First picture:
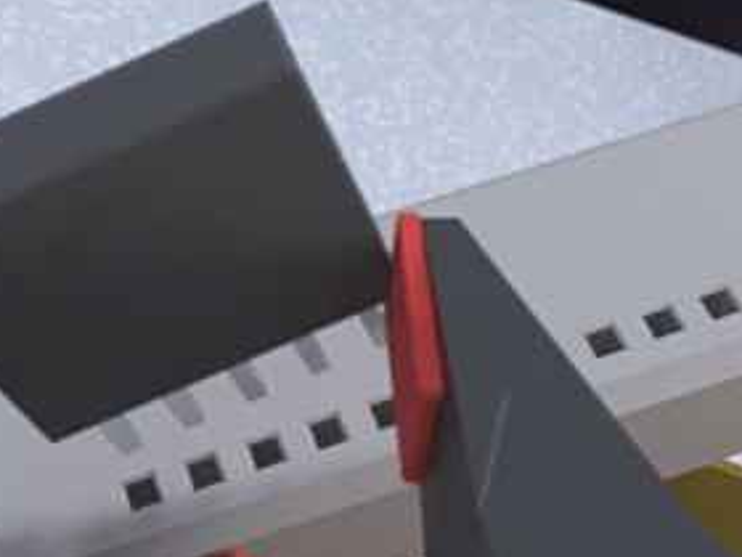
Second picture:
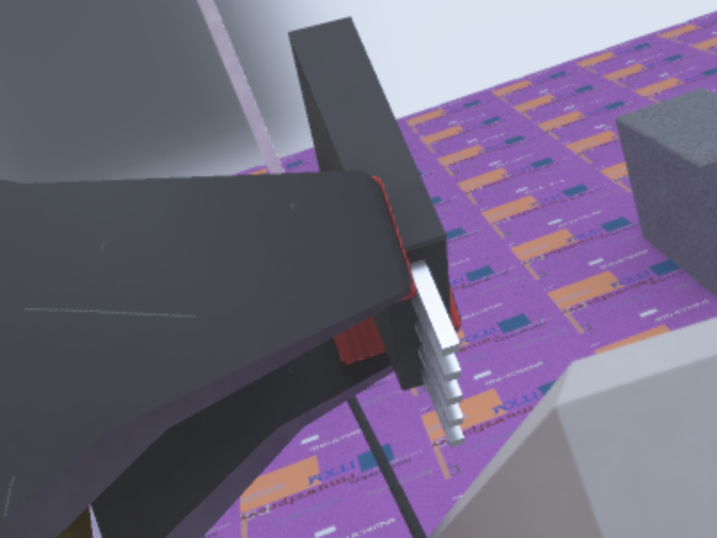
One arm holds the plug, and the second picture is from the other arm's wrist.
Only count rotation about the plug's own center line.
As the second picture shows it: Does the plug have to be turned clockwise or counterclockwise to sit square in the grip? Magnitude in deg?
15° counterclockwise

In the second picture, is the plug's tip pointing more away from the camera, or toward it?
toward
